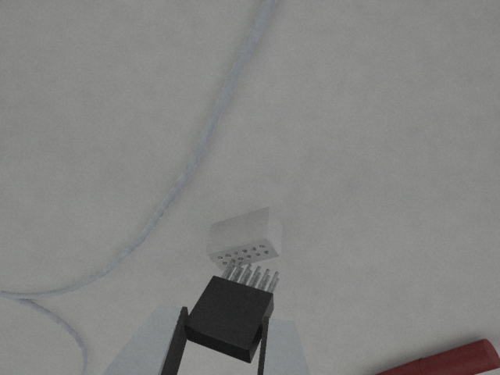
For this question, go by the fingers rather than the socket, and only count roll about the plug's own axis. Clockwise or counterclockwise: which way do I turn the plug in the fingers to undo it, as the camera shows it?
clockwise
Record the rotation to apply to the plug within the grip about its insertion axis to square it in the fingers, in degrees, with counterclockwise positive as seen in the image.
-4°
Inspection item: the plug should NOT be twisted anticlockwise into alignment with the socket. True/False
False
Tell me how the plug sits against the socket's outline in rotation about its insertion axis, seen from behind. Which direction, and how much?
Clockwise, 23 degrees
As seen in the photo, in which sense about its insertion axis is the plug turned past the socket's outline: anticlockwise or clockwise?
clockwise
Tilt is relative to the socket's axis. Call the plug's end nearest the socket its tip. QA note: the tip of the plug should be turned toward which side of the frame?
Left
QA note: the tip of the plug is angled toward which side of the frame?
Right
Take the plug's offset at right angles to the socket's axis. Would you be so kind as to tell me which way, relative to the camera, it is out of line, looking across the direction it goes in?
Away from the camera
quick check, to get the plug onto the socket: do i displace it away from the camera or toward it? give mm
toward the camera, 2.3 mm
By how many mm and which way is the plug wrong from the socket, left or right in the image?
3.6 mm right
